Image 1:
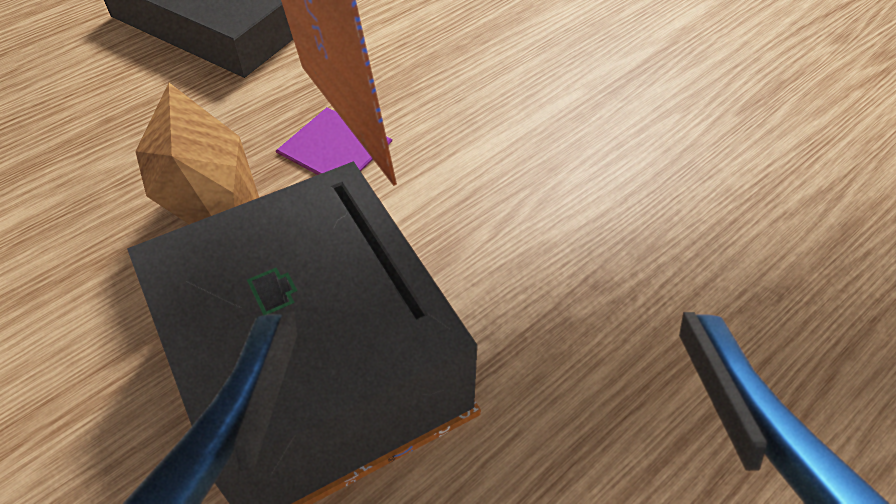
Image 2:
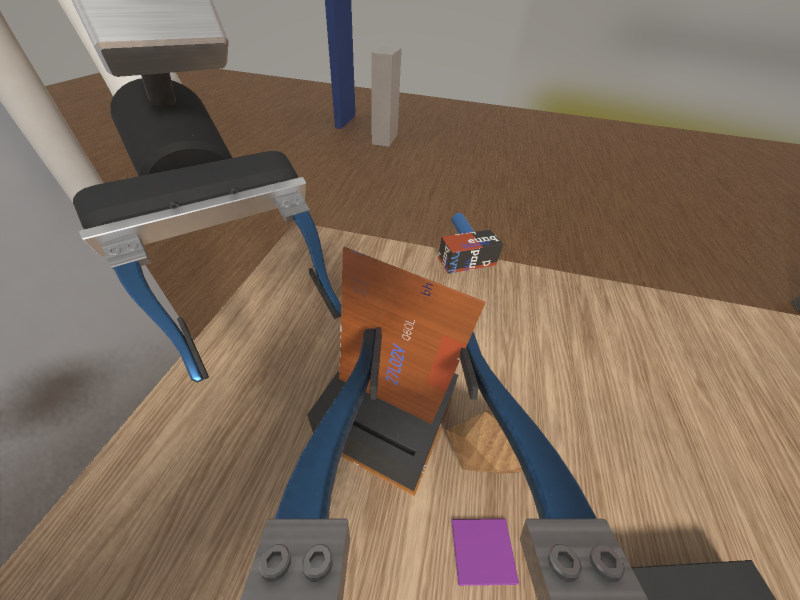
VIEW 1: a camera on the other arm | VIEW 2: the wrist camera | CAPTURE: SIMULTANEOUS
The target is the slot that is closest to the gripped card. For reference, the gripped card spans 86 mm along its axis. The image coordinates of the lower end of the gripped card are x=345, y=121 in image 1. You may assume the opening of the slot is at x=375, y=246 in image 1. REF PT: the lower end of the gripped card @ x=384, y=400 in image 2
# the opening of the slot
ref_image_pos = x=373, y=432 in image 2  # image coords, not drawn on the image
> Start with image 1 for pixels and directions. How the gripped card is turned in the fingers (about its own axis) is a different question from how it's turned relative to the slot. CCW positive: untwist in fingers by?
+24°
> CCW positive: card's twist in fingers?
-24°
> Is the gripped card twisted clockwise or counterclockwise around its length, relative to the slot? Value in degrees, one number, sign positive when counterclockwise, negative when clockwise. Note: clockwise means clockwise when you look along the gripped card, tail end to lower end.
1
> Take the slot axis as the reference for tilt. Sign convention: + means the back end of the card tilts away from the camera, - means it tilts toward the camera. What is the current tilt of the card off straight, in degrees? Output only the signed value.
+2
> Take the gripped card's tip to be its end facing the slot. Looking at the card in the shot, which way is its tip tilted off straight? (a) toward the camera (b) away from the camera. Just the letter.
a
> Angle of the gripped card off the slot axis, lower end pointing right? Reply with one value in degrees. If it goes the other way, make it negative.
5
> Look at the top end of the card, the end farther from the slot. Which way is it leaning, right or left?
Left
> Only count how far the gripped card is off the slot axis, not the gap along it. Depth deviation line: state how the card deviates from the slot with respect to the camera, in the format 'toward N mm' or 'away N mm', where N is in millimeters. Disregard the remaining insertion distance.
away 4.9 mm
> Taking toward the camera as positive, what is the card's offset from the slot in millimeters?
-4.9 mm
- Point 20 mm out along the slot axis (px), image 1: x=369, y=200
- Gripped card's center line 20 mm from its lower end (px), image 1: x=327, y=54
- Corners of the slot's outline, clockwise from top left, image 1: x=333, y=186, x=341, y=183, x=424, y=314, x=416, y=318
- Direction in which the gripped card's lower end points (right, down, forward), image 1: [0.10, 0.62, 0.78]
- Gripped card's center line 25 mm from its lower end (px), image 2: x=389, y=373
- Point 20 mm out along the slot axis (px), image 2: x=373, y=418
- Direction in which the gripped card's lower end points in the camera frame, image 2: [-0.14, 0.72, 0.68]
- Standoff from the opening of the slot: 44.4 mm
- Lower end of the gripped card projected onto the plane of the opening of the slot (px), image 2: x=382, y=434
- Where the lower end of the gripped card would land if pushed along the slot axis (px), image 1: x=363, y=234
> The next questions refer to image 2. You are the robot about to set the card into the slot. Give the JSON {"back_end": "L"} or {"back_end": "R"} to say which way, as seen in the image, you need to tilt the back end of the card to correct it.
{"back_end": "L"}
